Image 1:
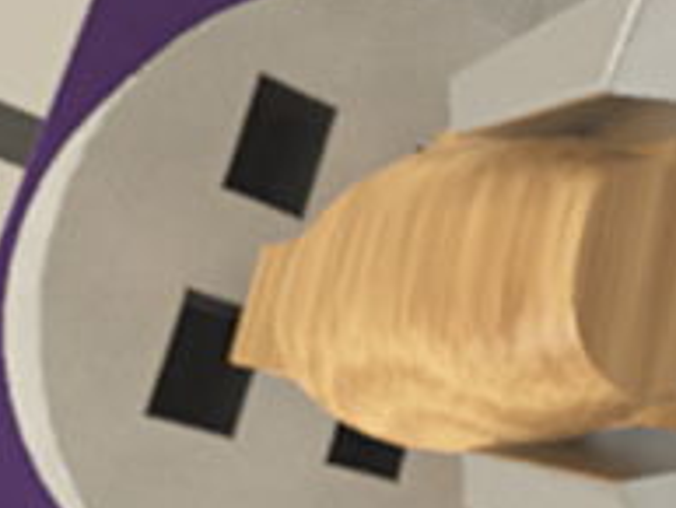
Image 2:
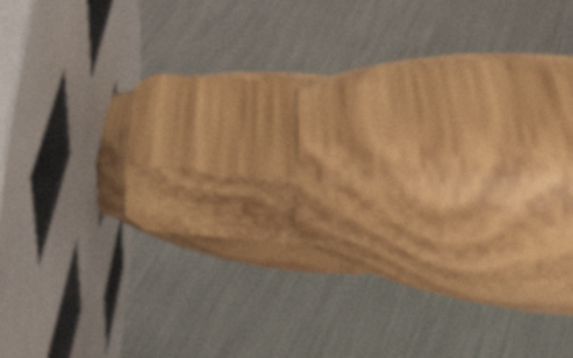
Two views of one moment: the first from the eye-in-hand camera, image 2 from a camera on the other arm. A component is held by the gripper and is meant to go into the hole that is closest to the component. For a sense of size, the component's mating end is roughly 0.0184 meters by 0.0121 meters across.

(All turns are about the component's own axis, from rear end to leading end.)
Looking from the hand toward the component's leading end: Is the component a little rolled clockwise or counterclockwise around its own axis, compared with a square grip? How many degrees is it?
clockwise, 19.0°

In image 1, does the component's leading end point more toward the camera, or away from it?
away
